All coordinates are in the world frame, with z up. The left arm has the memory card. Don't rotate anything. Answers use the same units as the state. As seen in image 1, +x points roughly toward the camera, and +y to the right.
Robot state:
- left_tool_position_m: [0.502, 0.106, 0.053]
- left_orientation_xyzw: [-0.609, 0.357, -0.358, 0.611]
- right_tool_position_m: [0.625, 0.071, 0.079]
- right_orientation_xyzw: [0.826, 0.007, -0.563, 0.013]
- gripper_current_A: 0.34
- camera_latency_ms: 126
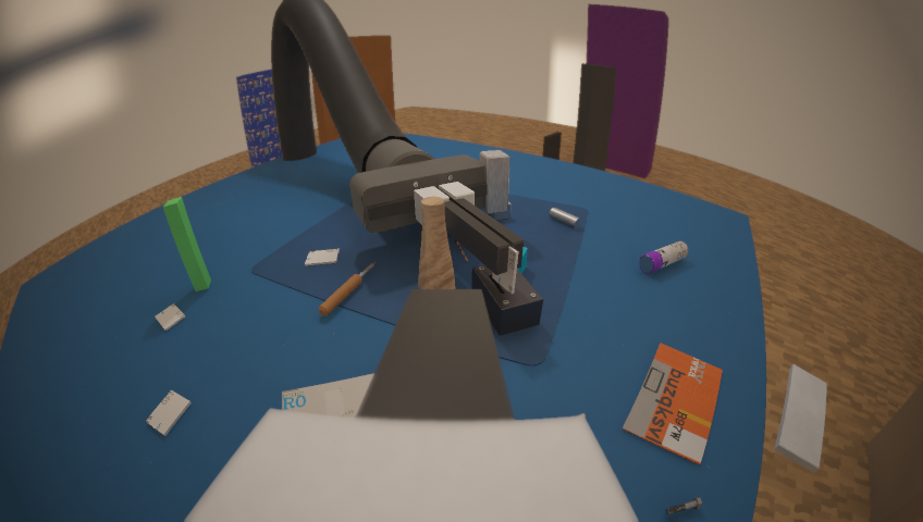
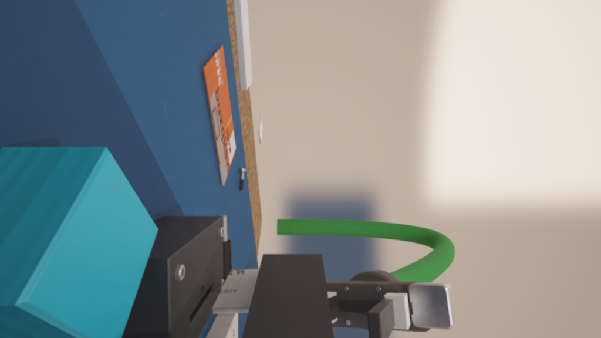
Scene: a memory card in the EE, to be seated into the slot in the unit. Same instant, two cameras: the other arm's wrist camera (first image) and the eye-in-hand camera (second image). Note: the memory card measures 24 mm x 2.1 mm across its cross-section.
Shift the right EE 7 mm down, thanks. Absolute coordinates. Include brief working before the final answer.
Now at [0.625, 0.071, 0.079]
Move by [0.000, 0.000, -0.007]
x: 0.625 + 0.000 = 0.625
y: 0.071 + 0.000 = 0.071
z: 0.079 - 0.007 = 0.072
Answer: [0.625, 0.071, 0.072]
